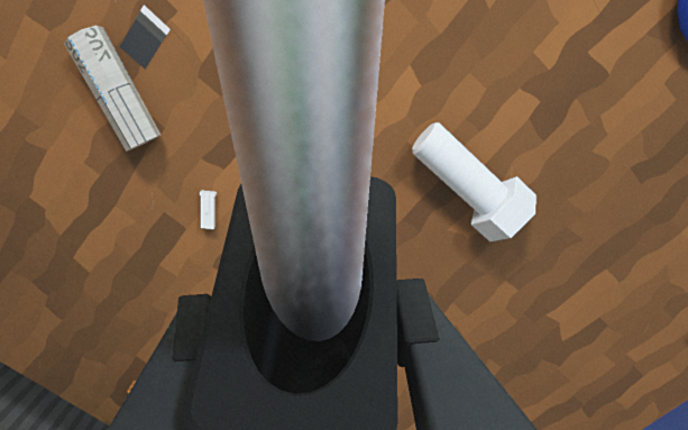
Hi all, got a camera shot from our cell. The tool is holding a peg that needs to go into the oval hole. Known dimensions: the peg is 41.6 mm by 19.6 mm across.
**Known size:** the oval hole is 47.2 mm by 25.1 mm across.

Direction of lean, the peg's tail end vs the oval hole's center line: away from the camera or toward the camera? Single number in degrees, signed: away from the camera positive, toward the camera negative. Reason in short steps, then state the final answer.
Tip at [309, 252]
30 mm back along its center line: [299, 106]
If it were straight, that would be at [302, 109]
The difference has a component of 2.9 px away from the camera
At about 4.37 px/mm, that's 2.9 / 4.37 = 0.7 mm
Its tail end leans asin(0.7 / 30) = 1° that way, so its tip points toward the camera
Final answer: 1
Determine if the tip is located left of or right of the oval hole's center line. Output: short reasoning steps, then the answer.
Tip at [309, 252], oval hole at [307, 283]
Gap along the axis ≈ 6.0 mm
Pushed straight in, it lands at [310, 272]
Its miss has a component of 3.6 px right
Scale that way ≈ 4.93 px/mm
Offset = 3.6 / 4.93 = 0.7 mm
Final answer: right
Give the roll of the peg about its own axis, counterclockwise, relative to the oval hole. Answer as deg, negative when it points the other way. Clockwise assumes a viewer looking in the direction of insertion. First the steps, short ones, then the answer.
Across its tip, its midline runs from [265, 256] to [353, 248]
Matched to the oval hole, that would run from [265, 250] to [353, 254]
So it's rolled about 10° counterclockwise
Final answer: 10
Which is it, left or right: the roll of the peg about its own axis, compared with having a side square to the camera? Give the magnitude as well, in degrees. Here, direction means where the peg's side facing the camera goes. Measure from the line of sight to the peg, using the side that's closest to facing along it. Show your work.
Across its tip, its midline runs from [265, 256] to [353, 248]
Square to the camera, that would run from [265, 255] to [353, 249]
So it's rolled about 2° right
Final answer: 2° right
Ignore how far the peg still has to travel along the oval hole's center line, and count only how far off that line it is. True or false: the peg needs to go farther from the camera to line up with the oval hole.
False
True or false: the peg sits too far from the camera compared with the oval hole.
True
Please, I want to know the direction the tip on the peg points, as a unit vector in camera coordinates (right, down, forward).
[0.03, 0.54, 0.84]
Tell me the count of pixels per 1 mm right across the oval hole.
5.0
